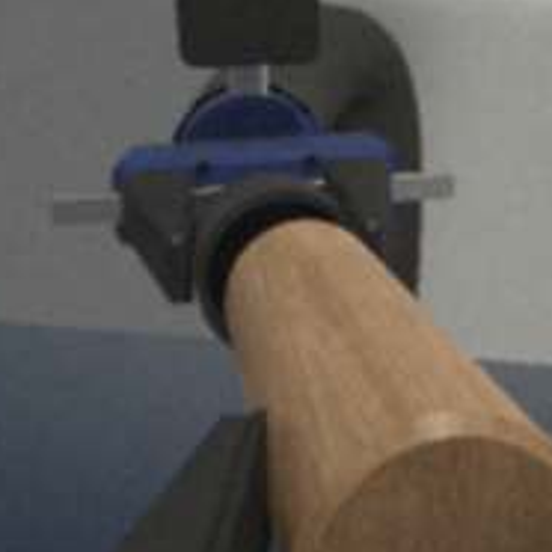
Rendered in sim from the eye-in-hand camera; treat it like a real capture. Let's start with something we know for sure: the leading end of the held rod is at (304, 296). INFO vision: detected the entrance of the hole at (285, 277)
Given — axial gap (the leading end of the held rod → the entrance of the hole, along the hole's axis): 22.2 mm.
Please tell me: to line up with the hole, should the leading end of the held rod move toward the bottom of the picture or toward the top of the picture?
Down
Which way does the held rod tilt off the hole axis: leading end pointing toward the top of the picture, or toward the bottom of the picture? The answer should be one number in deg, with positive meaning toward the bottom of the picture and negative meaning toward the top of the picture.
0
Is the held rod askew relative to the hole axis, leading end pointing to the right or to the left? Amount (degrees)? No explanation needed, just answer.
0°
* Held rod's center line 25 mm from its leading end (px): (323, 332)
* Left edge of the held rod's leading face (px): (234, 300)
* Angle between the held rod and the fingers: 14°
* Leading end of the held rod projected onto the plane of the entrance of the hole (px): (290, 270)
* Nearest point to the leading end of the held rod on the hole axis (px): (298, 303)
